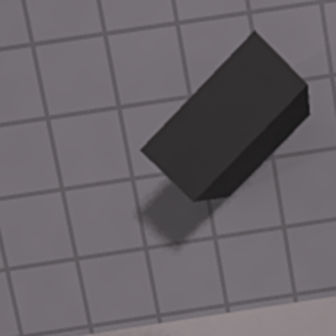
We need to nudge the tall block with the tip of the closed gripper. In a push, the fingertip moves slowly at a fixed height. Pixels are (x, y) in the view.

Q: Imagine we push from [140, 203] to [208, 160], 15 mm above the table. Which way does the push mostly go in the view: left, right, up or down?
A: right

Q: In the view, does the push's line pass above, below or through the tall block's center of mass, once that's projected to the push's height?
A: Through it

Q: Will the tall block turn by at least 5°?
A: No
